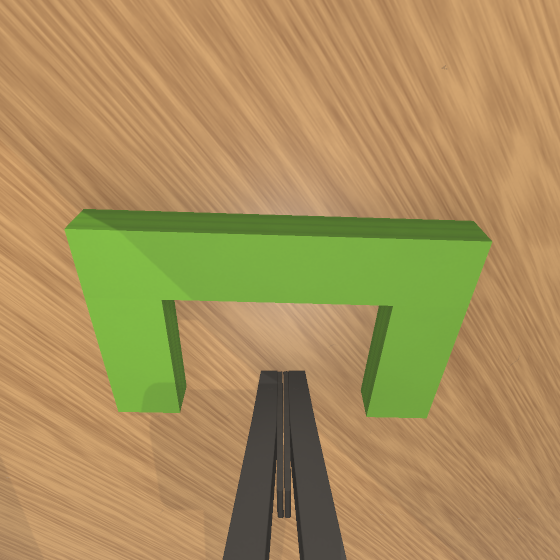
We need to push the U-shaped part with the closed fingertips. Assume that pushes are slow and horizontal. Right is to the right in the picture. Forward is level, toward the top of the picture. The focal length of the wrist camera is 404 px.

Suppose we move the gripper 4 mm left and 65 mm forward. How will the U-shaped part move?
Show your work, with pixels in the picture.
The push goes from [283, 385] to [268, 220].
In the picture, it goes mostly up.
The center of mass is at [277, 307].
The push's line passes through the center of mass.
Pushing up, through the center of mass, slides it with almost no turn.
Answer: It slides along with almost no turn.

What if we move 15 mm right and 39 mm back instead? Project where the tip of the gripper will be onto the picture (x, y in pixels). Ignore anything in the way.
[318, 450]

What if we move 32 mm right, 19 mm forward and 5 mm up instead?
[383, 358]
